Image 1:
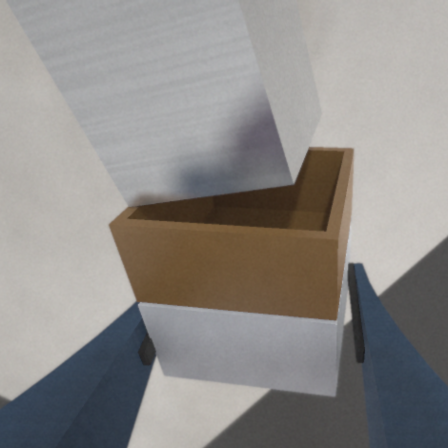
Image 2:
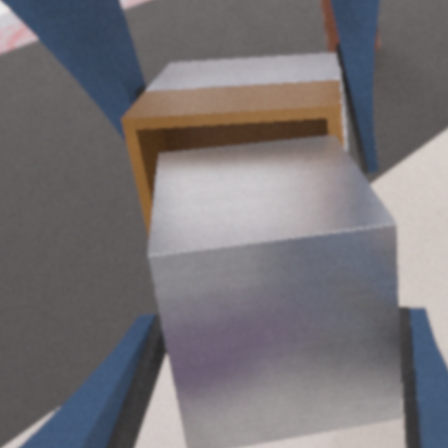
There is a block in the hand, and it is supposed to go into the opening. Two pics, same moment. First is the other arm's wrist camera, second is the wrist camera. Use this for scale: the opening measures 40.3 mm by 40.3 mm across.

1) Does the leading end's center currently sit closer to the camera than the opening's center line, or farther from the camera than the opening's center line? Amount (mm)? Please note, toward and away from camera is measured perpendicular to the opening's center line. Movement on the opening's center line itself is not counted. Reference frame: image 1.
Farther, 2.2 mm

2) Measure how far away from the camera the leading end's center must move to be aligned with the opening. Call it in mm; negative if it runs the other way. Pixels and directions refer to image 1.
-2.2

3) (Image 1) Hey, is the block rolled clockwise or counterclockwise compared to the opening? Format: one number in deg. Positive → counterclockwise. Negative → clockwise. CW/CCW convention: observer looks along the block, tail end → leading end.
-1

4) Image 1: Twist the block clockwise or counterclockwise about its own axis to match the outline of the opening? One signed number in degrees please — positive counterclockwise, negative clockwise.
1

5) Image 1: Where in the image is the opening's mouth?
(251, 179)

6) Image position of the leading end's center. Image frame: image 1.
(235, 156)

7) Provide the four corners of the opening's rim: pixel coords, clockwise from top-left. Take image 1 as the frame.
(126, 218), (202, 146), (344, 151), (326, 231)

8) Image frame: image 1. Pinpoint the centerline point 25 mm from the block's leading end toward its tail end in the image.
(191, 39)

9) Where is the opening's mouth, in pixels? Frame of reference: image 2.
(244, 211)

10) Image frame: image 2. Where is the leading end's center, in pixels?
(258, 225)

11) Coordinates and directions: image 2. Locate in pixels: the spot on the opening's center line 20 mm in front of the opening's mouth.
(231, 254)

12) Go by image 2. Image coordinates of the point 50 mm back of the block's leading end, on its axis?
(287, 342)

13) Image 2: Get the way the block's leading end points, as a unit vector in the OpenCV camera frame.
[-0.22, -0.43, 0.87]

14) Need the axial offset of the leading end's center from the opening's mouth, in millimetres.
5.3 mm

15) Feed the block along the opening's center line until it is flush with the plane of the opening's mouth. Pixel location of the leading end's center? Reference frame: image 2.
(261, 214)

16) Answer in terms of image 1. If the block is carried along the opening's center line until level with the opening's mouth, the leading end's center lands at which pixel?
(238, 177)
